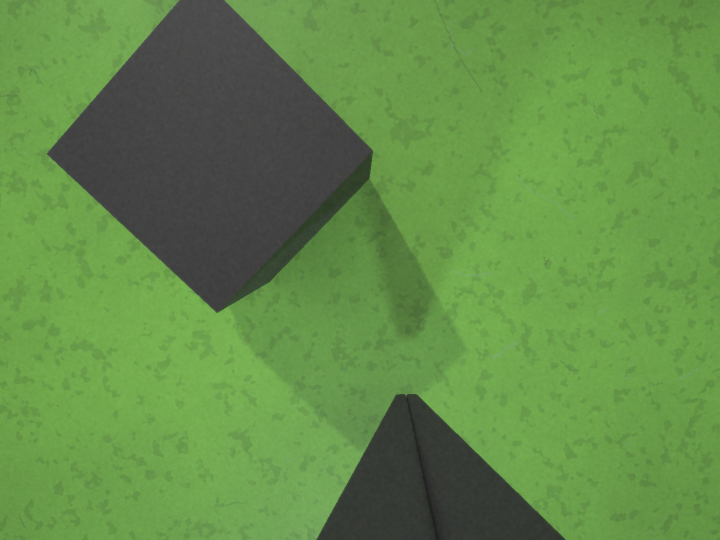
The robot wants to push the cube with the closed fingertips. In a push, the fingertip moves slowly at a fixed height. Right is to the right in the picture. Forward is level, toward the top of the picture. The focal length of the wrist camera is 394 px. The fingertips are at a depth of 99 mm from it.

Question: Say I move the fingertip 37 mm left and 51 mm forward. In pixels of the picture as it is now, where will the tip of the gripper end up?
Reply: (254, 198)

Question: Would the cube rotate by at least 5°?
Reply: Yes.
